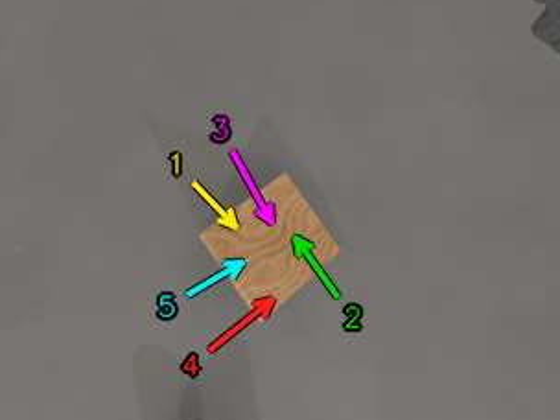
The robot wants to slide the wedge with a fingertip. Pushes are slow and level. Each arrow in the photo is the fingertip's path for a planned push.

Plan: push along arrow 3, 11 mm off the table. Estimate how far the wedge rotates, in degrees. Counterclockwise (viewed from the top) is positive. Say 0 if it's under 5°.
-26
